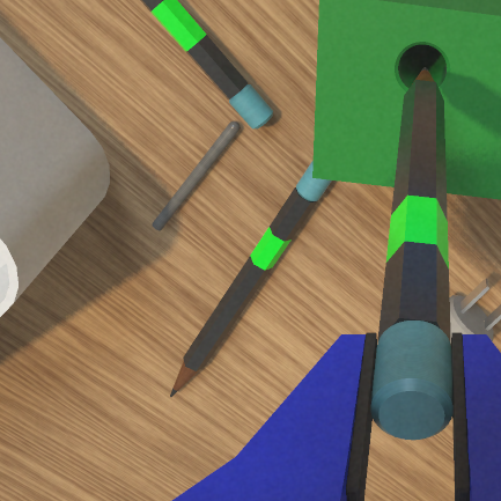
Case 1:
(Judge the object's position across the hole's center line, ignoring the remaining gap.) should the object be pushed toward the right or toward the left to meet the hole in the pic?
toward the left
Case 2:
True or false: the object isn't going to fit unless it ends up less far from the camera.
False
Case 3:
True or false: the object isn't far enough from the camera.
True
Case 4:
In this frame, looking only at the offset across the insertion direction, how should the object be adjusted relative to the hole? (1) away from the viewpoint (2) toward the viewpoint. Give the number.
1
